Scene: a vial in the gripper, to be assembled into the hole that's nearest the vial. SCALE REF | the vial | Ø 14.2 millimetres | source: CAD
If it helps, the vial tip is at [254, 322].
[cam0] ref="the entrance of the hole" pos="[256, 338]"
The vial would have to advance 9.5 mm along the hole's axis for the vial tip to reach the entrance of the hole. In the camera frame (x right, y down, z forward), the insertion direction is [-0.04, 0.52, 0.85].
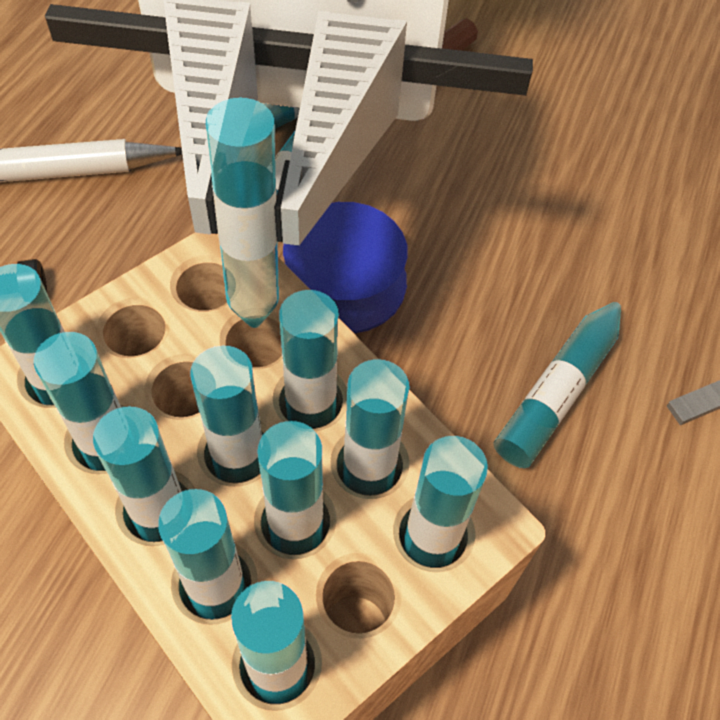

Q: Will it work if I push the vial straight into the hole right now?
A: Yes. It's lined up and straight, so push it straight in.
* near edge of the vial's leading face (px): [255, 328]
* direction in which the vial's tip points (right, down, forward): [-0.06, 0.51, 0.85]
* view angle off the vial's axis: 33.5 deg
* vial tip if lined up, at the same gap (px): [253, 319]
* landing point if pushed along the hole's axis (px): [256, 340]
